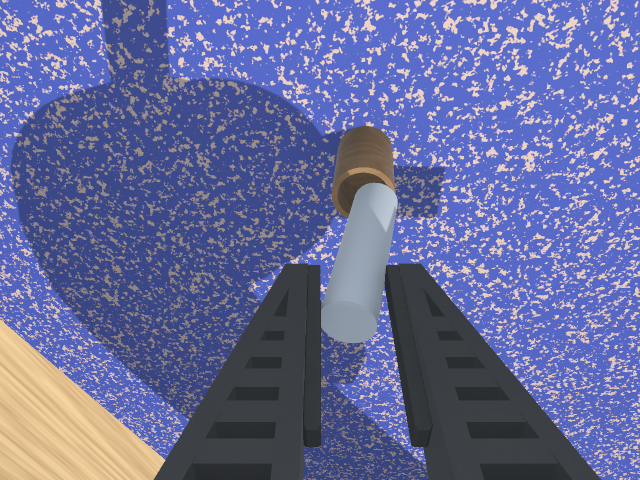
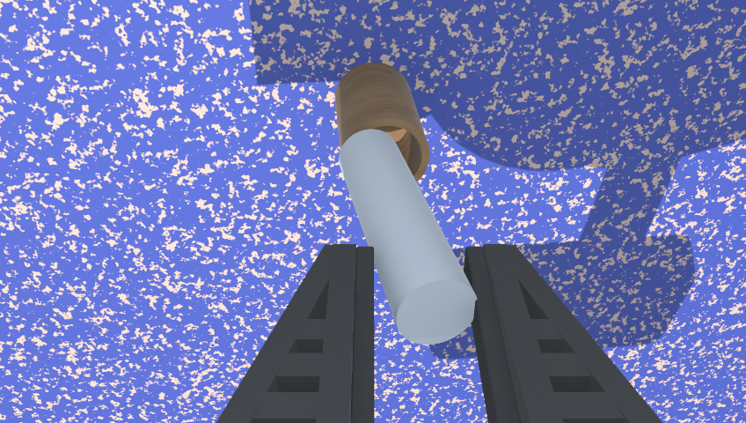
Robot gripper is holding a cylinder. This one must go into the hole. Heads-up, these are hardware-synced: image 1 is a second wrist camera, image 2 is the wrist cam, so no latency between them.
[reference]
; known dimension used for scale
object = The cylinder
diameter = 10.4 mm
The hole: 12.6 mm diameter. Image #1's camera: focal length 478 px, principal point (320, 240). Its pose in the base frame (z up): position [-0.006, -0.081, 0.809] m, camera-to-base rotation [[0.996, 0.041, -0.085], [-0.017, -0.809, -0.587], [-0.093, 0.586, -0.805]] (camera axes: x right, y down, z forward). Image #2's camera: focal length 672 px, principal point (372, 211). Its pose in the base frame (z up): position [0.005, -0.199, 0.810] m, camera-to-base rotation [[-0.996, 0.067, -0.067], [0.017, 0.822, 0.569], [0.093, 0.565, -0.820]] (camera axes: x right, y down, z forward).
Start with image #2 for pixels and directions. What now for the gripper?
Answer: Tilt the cylinder's tail end 7° left, pivoting on its tip. Shift the cylinder 0.3 cm right and 0.1 cm away from the camera. Then push it straight in.
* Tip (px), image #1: (375, 201)
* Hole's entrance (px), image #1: (363, 195)
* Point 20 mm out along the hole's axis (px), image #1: (361, 245)
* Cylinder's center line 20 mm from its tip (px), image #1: (363, 252)
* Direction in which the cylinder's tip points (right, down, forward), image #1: [0.21, -0.59, 0.78]
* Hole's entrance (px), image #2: (385, 158)
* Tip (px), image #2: (368, 156)
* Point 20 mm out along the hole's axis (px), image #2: (400, 225)
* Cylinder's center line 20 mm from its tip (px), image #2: (397, 221)
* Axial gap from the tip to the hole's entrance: 0.1 cm
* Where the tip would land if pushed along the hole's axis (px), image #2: (368, 154)
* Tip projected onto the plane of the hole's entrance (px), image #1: (375, 199)
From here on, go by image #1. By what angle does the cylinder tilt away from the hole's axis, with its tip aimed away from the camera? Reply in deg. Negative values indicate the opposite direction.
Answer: -1
